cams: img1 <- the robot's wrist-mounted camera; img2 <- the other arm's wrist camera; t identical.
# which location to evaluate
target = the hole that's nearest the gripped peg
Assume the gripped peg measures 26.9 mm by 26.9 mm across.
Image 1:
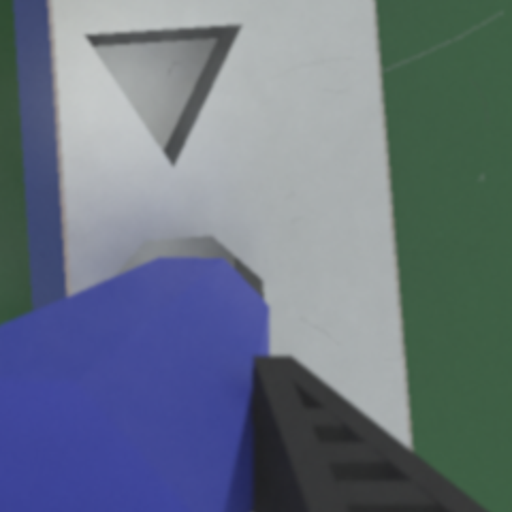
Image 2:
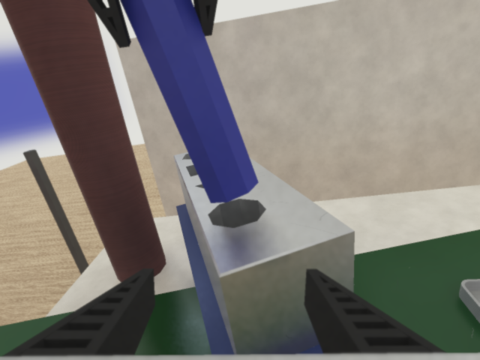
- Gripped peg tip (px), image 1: (191,337)
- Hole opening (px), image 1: (184,320)
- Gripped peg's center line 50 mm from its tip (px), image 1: (151,390)
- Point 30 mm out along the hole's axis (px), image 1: (201,360)
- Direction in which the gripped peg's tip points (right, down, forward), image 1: [0.16, 0.15, 0.98]
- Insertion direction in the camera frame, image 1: [-0.03, 0.06, 1.00]
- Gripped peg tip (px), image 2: (232,189)
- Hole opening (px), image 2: (236,211)
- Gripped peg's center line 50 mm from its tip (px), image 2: (195,97)
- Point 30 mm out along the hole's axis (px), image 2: (227,160)
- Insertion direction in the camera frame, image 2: [0.15, 0.91, 0.39]
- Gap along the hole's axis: 14 mm
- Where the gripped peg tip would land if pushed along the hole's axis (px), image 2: (236,211)
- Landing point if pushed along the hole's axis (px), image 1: (184,320)

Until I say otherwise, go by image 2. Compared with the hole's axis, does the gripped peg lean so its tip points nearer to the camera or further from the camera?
Nearer

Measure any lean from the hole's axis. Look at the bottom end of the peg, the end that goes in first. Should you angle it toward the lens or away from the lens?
away

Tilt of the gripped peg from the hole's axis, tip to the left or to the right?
Right

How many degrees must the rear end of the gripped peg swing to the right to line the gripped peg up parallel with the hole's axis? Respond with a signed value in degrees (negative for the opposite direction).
12
